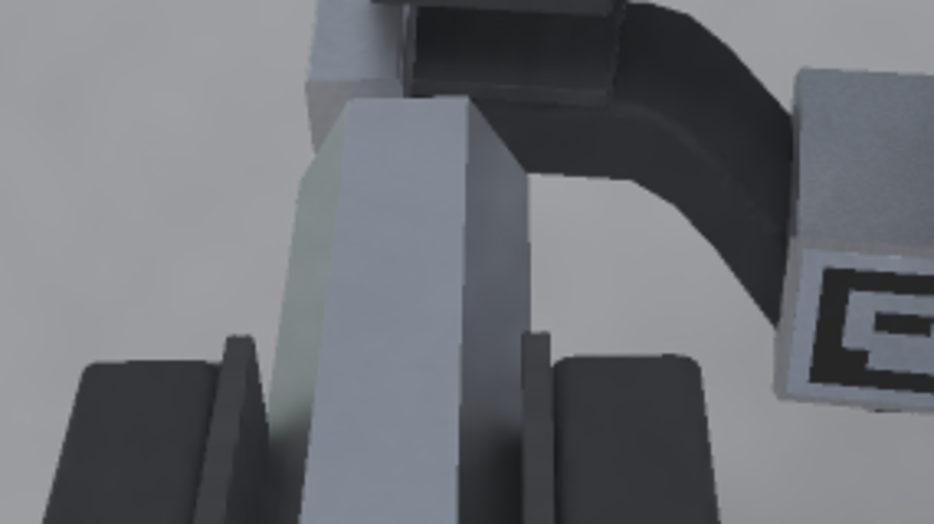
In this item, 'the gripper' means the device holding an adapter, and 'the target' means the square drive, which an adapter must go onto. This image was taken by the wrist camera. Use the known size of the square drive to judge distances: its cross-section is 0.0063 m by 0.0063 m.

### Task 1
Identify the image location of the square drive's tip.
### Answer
[356, 117]
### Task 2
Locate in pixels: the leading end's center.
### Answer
[414, 175]
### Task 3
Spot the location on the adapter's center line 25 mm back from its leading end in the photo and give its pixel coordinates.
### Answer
[394, 480]
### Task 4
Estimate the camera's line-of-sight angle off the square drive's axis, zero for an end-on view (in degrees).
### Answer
40°
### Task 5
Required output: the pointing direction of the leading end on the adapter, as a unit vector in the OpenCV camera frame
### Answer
[0.06, -0.63, 0.77]
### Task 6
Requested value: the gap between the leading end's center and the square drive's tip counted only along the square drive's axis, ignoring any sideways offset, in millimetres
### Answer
7.0 mm
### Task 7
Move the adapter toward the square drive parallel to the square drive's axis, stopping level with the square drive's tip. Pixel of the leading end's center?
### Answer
[418, 104]
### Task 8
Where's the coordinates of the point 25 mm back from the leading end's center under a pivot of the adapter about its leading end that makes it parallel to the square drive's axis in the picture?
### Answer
[392, 495]
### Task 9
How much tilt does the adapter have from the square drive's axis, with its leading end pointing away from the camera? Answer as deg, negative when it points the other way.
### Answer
+3
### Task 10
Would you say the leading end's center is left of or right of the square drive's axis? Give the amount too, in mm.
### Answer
Right, 4.0 mm
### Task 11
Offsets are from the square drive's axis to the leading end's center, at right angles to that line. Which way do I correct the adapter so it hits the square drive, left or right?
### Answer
left
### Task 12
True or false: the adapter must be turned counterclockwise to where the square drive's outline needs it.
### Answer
True
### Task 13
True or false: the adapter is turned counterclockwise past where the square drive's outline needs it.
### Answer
False
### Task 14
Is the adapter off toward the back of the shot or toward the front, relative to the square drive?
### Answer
Toward the front
